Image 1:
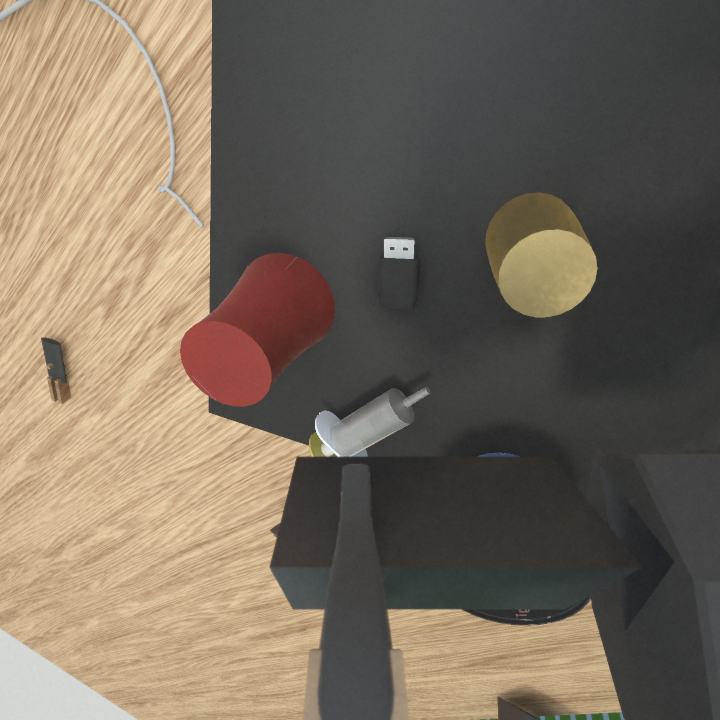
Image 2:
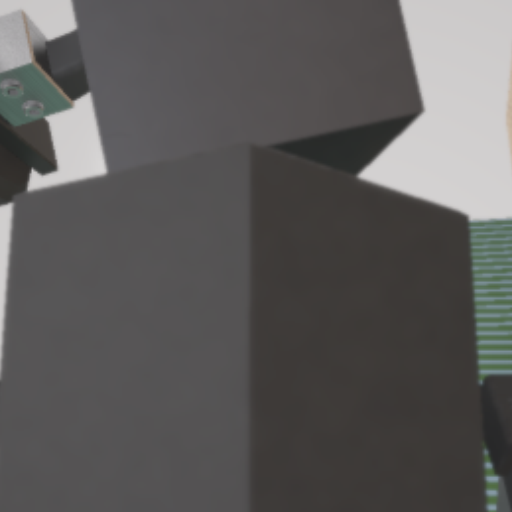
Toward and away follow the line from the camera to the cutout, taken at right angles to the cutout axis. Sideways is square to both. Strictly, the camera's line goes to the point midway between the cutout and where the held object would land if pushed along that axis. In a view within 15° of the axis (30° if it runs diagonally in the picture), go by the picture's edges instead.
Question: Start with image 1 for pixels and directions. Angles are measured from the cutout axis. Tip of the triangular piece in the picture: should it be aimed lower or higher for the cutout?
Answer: lower
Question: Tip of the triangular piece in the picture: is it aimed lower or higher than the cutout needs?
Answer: higher
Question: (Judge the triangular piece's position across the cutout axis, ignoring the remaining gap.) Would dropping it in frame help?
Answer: Yes
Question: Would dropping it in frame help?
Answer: Yes
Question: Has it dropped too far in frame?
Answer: No
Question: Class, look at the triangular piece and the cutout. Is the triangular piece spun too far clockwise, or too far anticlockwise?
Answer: clockwise
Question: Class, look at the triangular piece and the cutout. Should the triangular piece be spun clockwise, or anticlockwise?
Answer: anticlockwise
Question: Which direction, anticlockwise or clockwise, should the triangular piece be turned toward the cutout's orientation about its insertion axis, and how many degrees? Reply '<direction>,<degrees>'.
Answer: anticlockwise,7
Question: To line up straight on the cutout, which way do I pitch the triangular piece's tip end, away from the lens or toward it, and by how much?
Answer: Toward the lens, 13°
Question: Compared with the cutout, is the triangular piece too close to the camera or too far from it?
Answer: Too far
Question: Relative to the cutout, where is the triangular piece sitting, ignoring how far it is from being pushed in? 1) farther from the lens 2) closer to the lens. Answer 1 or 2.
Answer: 1
